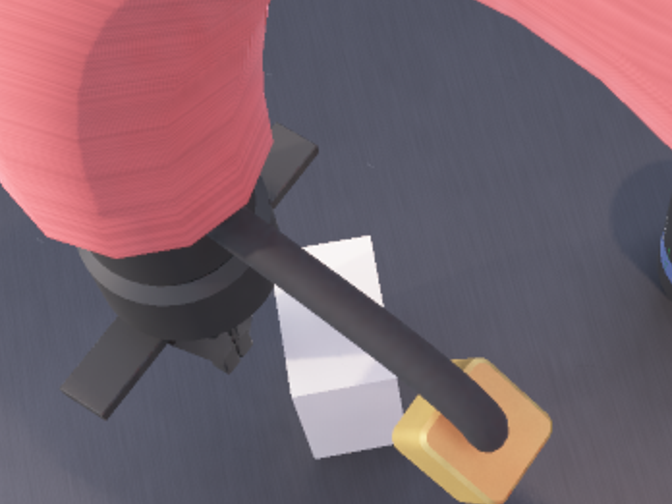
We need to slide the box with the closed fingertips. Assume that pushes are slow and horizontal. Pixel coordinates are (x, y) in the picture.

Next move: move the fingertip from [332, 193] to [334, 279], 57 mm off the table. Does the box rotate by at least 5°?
No.

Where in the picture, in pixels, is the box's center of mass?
[341, 351]

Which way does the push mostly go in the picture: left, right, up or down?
down
